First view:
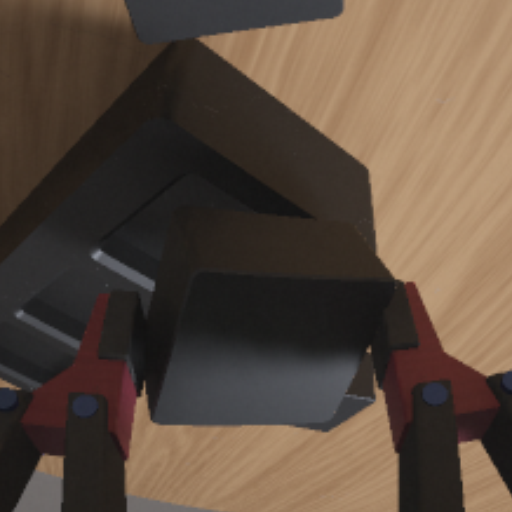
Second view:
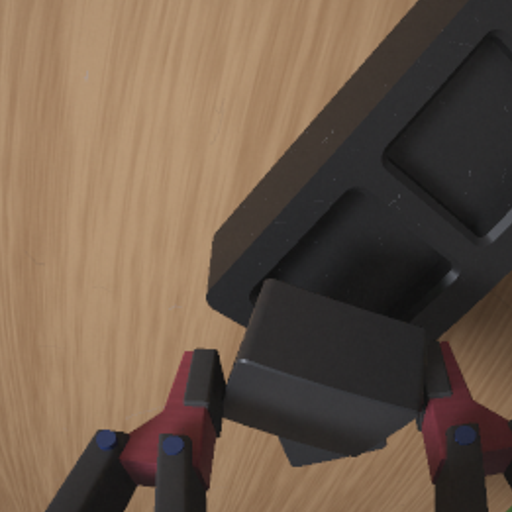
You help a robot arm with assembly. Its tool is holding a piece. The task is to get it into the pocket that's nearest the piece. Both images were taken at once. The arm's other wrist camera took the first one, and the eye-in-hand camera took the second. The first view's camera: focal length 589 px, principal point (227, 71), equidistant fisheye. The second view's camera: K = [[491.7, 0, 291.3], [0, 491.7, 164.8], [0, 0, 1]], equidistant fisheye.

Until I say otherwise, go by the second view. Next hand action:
Tilt the piece's rear end 22.0° to the right and 13.0° toward the viewer, pivoting on its leading end. Turn it 24.2° clockwise, as seen from its rear end. Move the piece 12 mm to the right and 5 mm toward the viewer. Then slide it straight in.
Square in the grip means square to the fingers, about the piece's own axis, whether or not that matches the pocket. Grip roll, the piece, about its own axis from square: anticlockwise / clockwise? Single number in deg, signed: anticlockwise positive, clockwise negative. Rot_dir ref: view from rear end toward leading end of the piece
-17.6
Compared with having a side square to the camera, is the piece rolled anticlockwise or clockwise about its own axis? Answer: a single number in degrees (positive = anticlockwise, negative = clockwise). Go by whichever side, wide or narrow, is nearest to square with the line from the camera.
-11.0
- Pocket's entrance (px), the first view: (205, 260)
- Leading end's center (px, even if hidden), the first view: (245, 292)
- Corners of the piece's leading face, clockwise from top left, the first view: (176, 204), (354, 223), (299, 357), (140, 351)
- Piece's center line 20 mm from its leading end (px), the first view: (270, 352)
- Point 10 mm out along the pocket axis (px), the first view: (200, 293)
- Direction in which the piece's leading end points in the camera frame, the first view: [-0.21, -0.29, 0.93]
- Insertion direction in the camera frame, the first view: [0.10, -0.57, 0.82]
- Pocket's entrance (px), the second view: (358, 285)
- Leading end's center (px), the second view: (325, 342)
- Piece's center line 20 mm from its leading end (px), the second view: (308, 410)
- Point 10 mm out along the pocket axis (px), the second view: (366, 307)
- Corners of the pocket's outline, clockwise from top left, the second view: (356, 190), (458, 269), (359, 359), (252, 298)
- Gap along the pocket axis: 14 mm
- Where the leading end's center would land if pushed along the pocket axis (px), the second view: (319, 309)
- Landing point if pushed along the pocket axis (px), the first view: (250, 244)
